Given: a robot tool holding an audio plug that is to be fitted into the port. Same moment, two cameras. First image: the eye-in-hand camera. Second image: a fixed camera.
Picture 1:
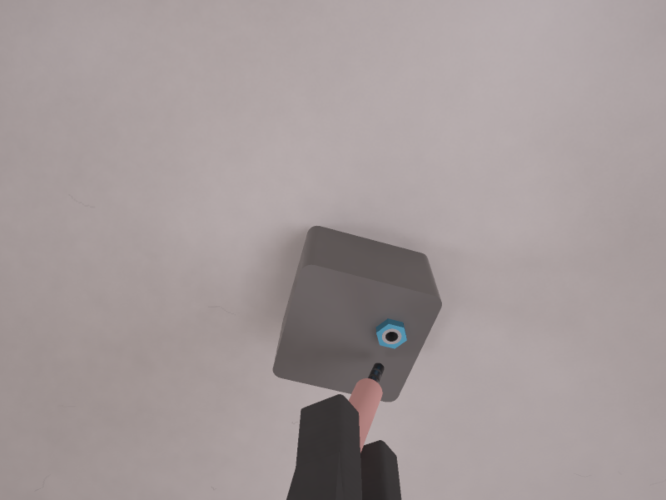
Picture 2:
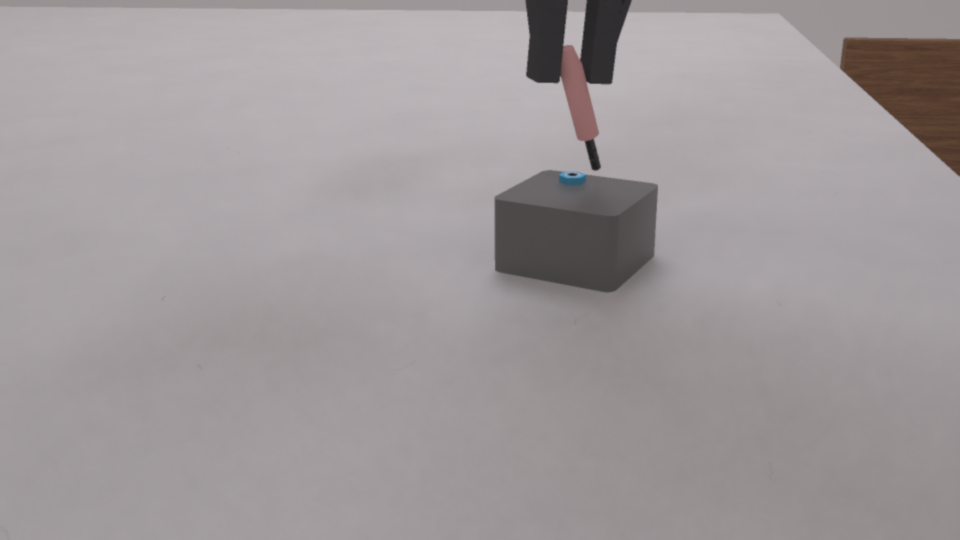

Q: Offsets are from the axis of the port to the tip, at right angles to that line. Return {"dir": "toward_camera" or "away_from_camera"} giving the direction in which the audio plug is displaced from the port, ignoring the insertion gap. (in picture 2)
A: {"dir": "toward_camera"}

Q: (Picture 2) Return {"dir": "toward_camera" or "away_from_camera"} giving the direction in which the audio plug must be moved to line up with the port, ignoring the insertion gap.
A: {"dir": "away_from_camera"}

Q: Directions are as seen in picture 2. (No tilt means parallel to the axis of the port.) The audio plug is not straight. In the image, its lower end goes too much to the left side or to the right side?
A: right

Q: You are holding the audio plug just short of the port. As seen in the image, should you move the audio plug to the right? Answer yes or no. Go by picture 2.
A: No

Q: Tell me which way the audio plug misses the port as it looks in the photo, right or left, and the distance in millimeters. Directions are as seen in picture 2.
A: Right, 8.7 millimeters

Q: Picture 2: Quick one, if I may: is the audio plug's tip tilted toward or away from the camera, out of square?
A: Away

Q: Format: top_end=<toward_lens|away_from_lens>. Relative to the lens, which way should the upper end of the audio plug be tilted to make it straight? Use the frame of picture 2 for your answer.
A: top_end=away_from_lens
